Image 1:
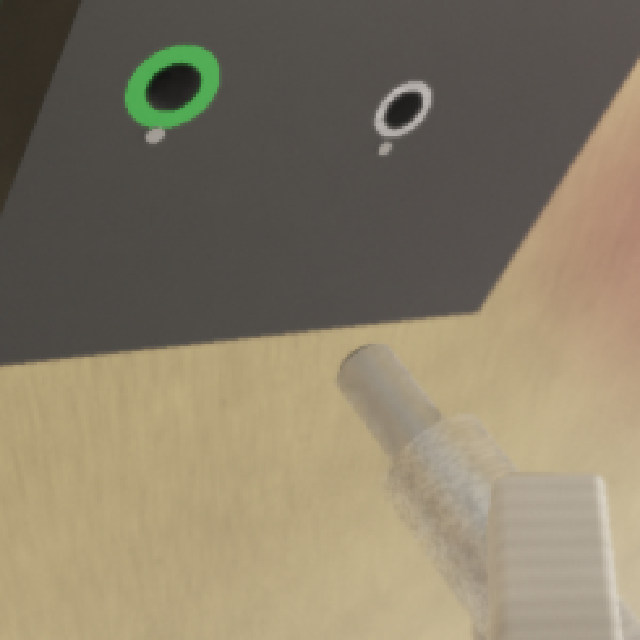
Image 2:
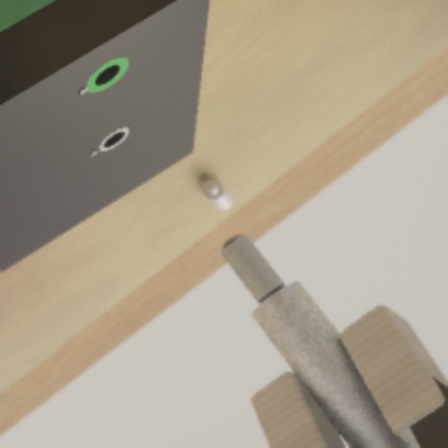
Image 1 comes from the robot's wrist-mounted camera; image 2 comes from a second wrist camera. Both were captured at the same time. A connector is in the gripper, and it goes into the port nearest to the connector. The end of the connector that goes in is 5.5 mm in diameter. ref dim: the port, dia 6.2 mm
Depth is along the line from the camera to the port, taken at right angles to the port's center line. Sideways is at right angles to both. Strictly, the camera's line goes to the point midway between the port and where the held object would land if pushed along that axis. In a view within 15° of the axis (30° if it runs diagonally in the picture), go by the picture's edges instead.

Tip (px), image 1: [358, 360]
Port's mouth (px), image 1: [173, 87]
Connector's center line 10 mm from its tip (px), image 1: [423, 447]
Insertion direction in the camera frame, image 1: [-0.60, -0.63, 0.49]
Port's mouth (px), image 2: [107, 75]
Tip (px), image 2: [230, 240]
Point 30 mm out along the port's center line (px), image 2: [201, 196]
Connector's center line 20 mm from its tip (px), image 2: [313, 348]
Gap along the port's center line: 39 mm
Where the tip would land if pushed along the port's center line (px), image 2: [103, 74]
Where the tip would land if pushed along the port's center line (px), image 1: [157, 93]
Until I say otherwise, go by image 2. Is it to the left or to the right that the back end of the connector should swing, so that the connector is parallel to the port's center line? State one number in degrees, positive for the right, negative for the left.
0
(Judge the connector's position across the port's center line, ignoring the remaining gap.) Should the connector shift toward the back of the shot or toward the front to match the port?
Toward the back
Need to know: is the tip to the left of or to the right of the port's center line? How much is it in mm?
1 mm left
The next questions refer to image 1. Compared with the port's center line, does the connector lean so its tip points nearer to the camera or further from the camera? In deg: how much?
0°
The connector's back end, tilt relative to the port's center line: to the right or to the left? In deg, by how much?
0°
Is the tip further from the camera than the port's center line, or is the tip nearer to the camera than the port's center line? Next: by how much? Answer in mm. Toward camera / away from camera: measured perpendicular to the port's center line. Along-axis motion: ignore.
1 mm nearer
